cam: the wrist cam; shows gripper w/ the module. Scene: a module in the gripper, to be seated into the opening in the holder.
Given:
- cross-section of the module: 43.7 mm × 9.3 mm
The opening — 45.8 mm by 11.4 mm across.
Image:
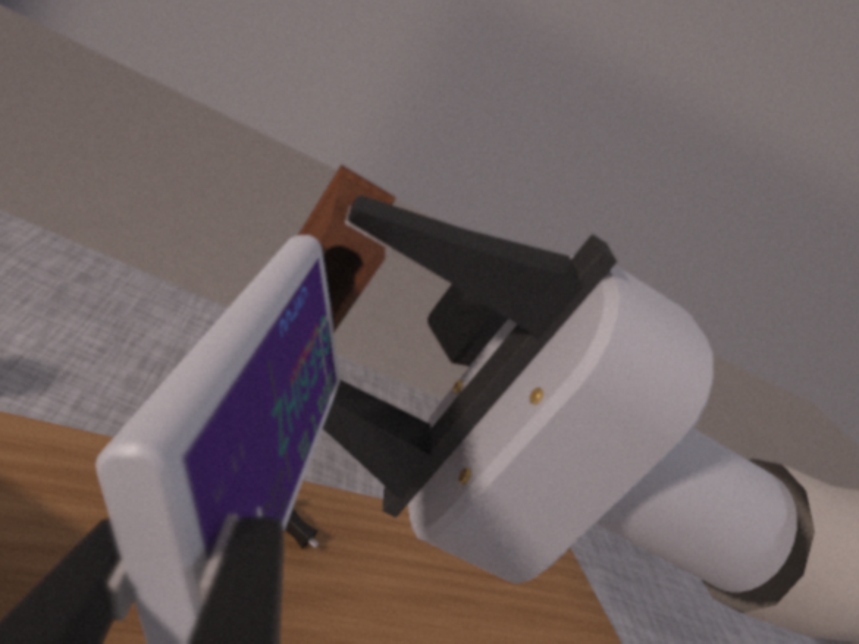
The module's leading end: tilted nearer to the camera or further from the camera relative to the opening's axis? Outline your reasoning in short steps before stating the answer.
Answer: If it were straight, the module would be seen about 31° from end-on
It's seen about 25° from end-on
Its tail end leans 31 - 25 = 6° nearer to the camera, so its leading end points further from the camera
=> further
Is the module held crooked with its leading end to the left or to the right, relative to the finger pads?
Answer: right
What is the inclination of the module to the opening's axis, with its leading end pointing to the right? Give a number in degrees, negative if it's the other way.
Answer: 7
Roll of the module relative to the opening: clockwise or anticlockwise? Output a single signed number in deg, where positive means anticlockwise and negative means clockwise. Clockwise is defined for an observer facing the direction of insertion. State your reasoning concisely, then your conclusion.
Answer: Across its leading end, its midline runs from (300, 315) to (328, 313)
Matched to the opening, that would run from (302, 306) to (326, 322)
So it's rolled about 39° anticlockwise
=> 39
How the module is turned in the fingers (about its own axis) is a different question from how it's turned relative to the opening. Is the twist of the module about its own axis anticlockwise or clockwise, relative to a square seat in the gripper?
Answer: anticlockwise
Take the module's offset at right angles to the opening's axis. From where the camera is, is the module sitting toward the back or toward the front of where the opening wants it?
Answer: front
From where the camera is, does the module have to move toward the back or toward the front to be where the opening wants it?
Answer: back
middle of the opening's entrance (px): (309, 316)
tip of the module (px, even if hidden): (314, 314)
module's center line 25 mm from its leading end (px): (292, 354)
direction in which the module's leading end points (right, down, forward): [0.08, -0.34, 0.94]
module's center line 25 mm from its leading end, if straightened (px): (301, 368)
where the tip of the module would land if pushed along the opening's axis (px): (316, 306)
